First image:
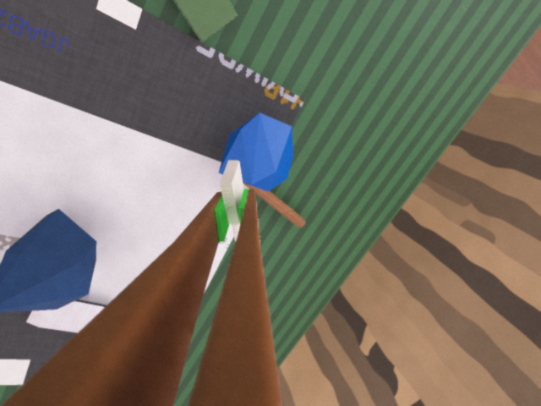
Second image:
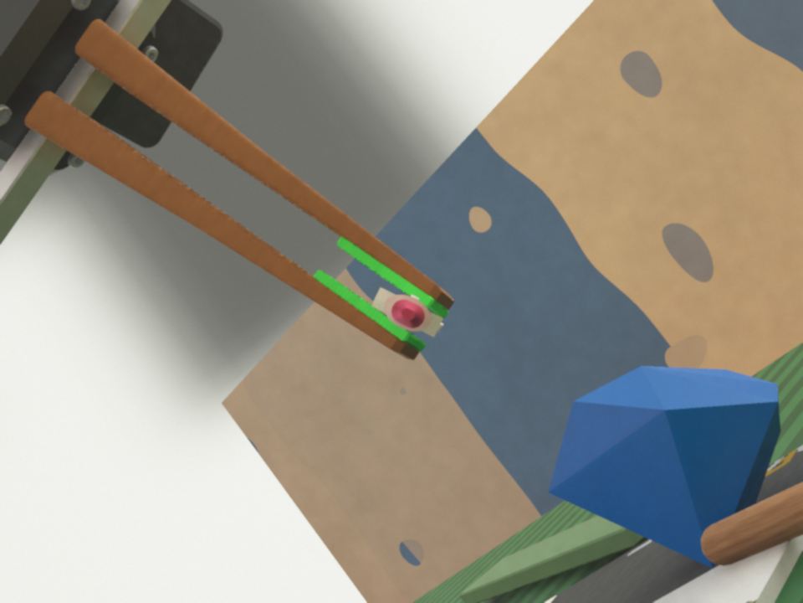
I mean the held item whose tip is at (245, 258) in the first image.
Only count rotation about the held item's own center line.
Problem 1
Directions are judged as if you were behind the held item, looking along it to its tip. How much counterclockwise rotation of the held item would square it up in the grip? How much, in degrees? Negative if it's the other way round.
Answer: 9

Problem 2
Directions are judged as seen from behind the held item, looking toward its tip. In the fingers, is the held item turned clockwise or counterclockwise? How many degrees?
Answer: 9° clockwise

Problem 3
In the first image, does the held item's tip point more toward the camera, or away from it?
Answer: Away

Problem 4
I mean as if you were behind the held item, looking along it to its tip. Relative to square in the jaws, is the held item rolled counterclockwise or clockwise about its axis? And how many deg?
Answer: 9° clockwise
